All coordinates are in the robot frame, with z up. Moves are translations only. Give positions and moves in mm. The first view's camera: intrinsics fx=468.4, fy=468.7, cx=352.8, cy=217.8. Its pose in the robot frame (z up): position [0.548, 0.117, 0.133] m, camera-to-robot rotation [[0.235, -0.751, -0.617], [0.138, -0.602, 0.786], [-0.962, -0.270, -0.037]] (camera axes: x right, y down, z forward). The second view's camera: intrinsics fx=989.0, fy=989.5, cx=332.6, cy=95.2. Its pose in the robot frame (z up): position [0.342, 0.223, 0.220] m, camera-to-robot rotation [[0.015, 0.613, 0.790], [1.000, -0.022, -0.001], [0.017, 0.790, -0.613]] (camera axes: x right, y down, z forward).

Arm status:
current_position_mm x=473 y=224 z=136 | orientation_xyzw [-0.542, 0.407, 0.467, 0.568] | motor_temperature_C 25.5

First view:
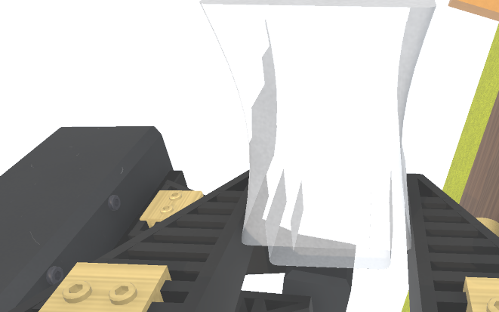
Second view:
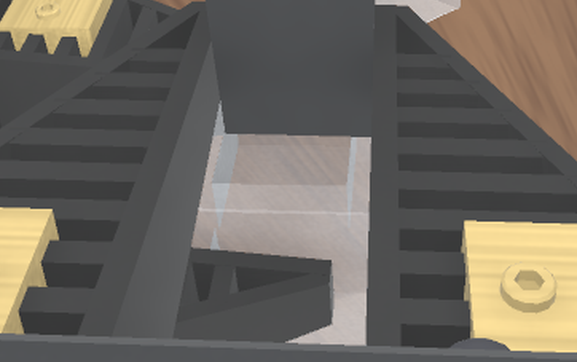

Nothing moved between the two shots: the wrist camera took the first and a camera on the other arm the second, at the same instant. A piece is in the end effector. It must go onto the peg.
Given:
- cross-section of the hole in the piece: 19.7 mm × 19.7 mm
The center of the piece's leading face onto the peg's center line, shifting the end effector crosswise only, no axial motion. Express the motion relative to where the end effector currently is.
x=0 y=3 z=2

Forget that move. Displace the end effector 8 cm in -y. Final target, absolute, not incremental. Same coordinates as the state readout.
x=473 y=144 z=136
